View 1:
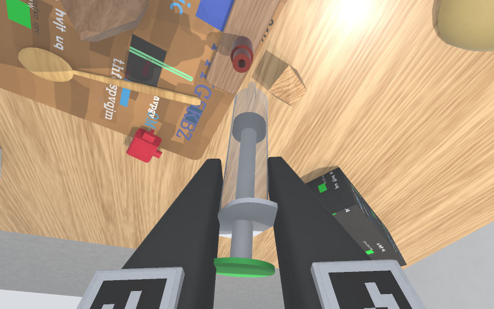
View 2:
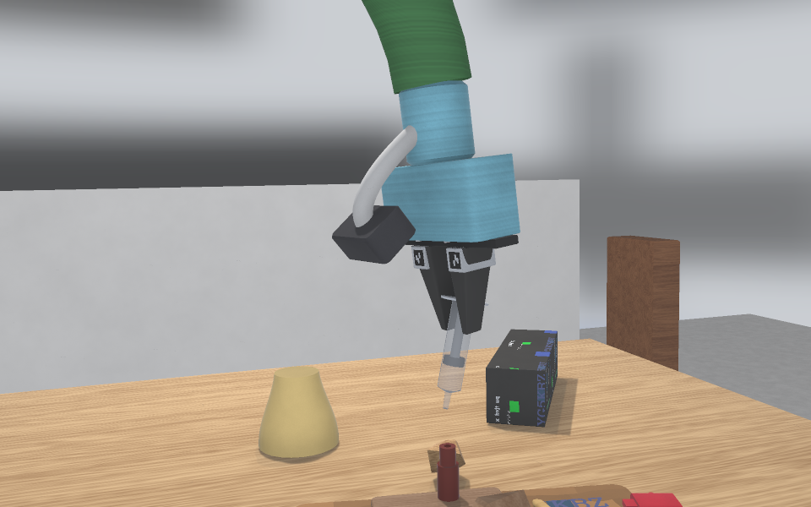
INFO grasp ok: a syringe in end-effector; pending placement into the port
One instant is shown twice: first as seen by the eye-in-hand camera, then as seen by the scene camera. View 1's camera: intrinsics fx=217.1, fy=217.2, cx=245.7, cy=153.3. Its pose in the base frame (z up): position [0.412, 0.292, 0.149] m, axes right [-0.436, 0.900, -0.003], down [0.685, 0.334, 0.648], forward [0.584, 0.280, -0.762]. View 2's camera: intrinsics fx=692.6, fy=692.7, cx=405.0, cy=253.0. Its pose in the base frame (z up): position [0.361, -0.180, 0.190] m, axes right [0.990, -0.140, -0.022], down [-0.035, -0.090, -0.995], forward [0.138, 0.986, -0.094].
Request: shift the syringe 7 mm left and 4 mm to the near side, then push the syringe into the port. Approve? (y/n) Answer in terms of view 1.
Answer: No. Tilt the syringe's back end 3° right and 12° to the near side, pivoting on its tip. Then make that move, and push it straight in.
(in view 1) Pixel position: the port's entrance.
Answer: (241, 63)
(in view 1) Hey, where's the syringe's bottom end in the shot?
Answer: (252, 84)
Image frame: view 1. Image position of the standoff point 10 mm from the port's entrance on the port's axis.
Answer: (241, 68)
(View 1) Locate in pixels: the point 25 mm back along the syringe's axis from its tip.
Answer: (250, 113)
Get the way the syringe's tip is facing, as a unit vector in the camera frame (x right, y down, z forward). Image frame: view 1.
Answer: [0.06, -0.79, 0.62]
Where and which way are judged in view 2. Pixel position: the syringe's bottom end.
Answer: (445, 408)
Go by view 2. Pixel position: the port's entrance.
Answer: (447, 445)
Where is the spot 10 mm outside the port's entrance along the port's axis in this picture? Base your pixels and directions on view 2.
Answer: (447, 432)
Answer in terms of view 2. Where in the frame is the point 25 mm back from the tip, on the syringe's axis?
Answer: (451, 375)
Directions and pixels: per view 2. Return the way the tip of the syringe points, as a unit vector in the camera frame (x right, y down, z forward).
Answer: [-0.17, 0.98, 0.03]
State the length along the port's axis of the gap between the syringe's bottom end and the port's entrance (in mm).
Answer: 26
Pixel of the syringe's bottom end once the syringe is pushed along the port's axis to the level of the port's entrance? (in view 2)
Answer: (446, 442)
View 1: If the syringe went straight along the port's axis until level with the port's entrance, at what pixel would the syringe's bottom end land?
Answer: (251, 69)
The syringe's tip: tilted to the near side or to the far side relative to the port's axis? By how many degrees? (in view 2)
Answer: 5° to the near side
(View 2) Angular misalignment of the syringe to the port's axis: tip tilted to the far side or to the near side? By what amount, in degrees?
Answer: 5° to the near side
